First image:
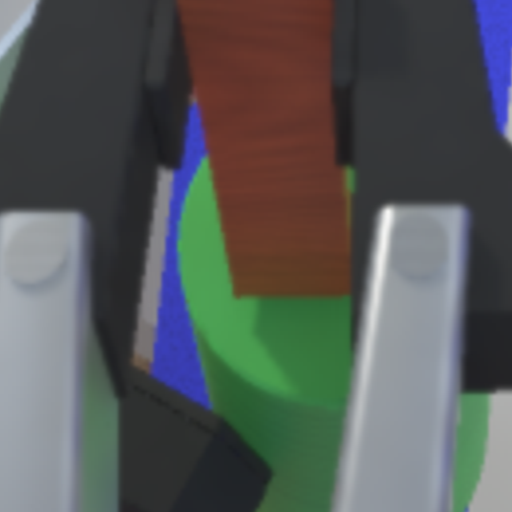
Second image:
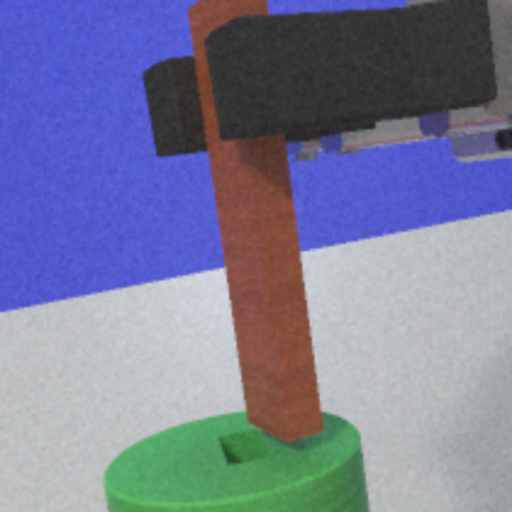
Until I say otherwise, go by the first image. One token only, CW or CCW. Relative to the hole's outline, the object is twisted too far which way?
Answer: CCW

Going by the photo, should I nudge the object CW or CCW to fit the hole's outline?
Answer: Nudge it 17° CW.

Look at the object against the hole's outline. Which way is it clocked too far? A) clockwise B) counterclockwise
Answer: B

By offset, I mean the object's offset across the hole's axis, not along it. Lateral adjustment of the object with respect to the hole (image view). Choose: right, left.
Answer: Right

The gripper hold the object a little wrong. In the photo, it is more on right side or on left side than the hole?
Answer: Left side

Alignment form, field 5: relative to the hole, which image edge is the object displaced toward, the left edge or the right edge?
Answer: Left edge

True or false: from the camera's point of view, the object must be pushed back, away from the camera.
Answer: True

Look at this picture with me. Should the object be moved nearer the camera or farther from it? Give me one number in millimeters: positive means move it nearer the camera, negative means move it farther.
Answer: -4.5 mm

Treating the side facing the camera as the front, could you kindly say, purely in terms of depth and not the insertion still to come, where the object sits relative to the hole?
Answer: In front of it
